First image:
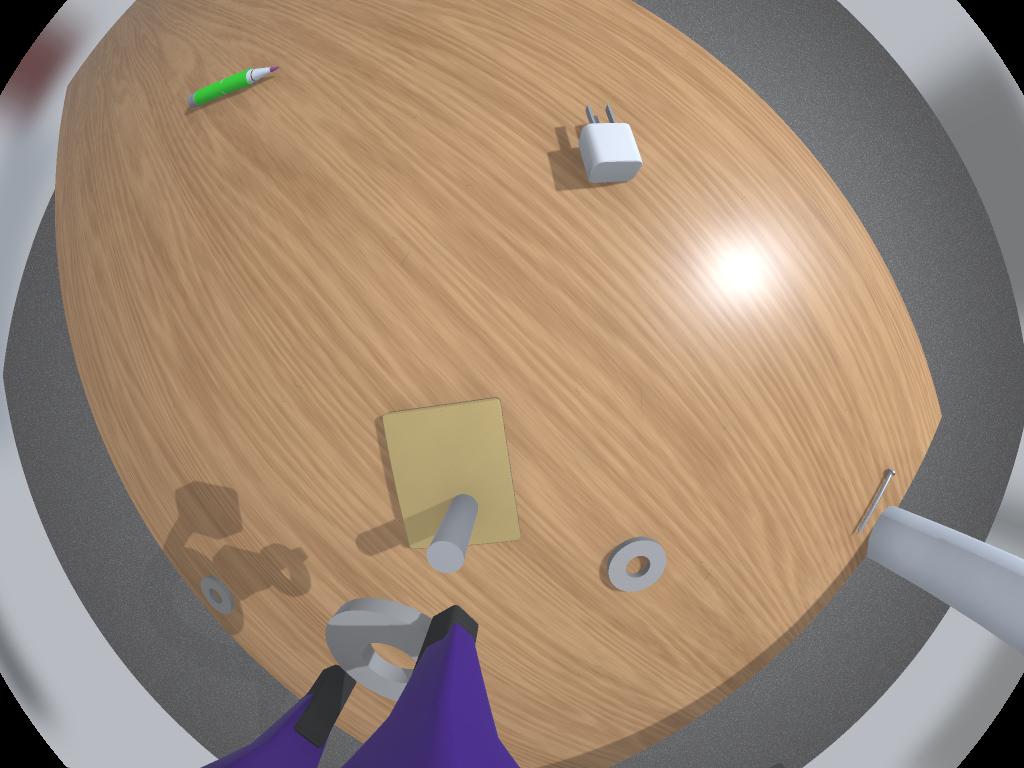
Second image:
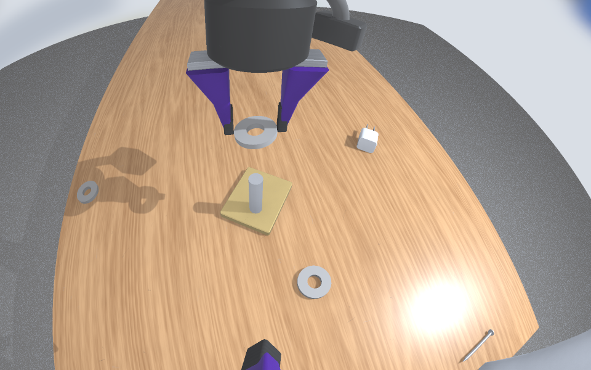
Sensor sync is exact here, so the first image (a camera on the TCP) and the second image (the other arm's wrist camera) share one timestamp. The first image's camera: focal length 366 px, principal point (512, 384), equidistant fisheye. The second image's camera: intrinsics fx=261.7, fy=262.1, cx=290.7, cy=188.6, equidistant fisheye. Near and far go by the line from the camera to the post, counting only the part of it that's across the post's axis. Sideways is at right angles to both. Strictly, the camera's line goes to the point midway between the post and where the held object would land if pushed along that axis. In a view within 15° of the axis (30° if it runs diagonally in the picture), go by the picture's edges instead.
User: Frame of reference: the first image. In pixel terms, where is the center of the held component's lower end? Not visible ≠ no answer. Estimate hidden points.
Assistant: (398, 650)
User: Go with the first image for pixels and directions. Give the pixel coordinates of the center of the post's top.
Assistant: (445, 557)
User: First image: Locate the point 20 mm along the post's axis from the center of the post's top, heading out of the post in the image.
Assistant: (435, 583)
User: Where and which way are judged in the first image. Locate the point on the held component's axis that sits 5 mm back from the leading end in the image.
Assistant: (391, 662)
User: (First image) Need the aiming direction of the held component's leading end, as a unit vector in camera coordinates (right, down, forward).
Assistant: [0.10, -0.11, 0.99]
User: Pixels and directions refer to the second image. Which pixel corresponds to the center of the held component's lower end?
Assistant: (255, 134)
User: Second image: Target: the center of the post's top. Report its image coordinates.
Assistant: (255, 178)
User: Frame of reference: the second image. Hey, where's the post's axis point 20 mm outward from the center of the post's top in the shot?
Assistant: (255, 166)
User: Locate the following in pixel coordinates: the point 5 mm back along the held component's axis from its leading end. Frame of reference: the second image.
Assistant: (255, 129)
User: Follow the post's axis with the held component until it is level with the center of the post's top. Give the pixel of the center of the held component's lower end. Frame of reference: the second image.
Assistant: (255, 176)
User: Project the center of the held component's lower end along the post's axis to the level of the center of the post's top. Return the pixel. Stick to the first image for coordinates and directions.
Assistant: (439, 551)
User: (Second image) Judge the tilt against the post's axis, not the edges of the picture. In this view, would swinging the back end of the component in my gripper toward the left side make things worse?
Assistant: Yes
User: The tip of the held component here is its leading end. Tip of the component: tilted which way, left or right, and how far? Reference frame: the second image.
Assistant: 6° to the right
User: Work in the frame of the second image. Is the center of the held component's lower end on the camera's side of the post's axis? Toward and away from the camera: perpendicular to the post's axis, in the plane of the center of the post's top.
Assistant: No
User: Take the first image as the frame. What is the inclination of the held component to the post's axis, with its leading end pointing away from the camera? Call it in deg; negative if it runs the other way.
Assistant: -6
